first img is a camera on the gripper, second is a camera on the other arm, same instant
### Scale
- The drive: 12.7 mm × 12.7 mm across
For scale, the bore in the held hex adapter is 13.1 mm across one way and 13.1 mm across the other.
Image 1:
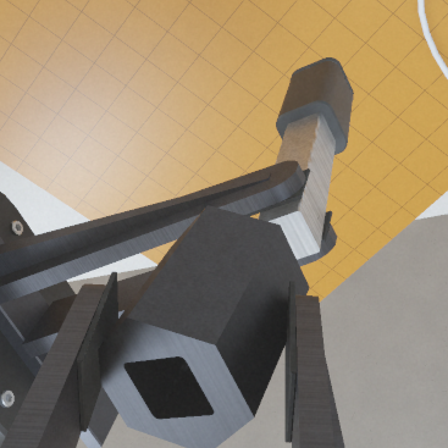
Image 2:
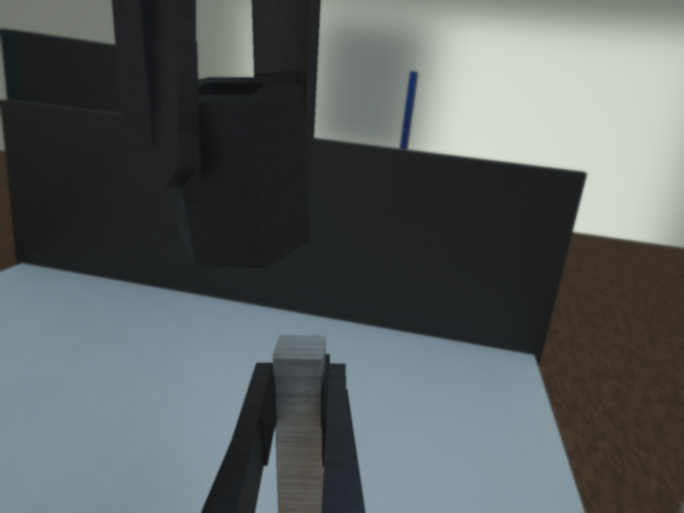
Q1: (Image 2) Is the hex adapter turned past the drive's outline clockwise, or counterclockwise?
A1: clockwise
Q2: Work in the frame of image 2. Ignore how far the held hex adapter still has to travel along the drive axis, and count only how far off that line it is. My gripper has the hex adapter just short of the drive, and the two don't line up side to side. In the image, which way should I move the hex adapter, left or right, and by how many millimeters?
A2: Right, 12.7 mm
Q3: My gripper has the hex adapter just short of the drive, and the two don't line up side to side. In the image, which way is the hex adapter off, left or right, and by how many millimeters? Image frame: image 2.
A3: Left, 12.7 mm
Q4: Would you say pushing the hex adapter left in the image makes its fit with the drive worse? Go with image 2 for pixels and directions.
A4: Yes
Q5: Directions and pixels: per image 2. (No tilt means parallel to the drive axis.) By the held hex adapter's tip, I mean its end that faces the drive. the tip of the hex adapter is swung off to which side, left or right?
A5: right
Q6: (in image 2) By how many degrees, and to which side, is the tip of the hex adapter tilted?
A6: 2.6° to the right
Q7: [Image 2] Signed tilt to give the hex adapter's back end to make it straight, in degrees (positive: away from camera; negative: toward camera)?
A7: +10.2°
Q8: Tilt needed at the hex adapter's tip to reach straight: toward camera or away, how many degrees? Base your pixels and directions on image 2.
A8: Toward, 10.2°
